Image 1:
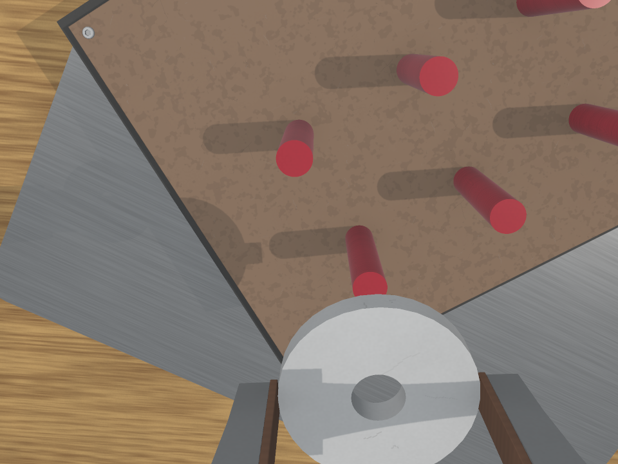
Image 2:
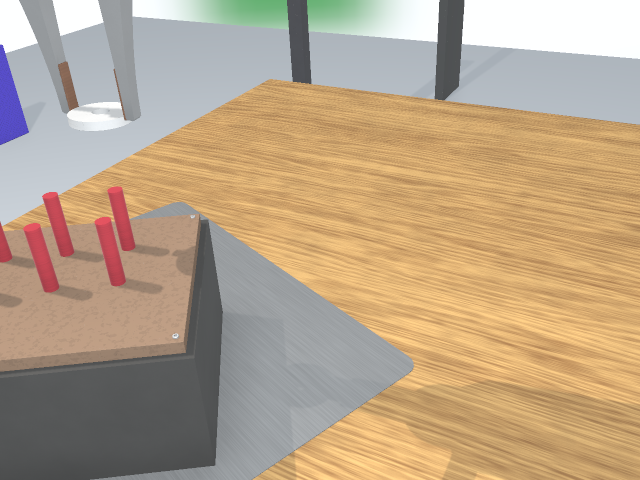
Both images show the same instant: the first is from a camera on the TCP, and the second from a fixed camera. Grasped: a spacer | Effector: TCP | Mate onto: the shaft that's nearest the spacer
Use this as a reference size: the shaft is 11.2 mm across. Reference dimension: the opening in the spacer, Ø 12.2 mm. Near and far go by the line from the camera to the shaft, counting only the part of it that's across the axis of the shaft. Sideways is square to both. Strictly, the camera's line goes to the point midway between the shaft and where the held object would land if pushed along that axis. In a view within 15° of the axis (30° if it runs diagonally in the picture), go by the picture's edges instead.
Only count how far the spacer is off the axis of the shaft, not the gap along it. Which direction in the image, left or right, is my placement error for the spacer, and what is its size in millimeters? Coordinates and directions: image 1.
Left, 3.3 mm
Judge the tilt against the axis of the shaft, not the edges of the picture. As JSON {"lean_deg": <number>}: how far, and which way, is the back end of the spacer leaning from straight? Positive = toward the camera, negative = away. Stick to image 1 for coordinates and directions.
{"lean_deg": -2}
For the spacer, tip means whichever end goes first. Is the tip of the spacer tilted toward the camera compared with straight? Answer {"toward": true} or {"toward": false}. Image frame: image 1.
{"toward": true}
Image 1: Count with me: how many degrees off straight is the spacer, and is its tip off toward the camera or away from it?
2 degrees, toward the camera.
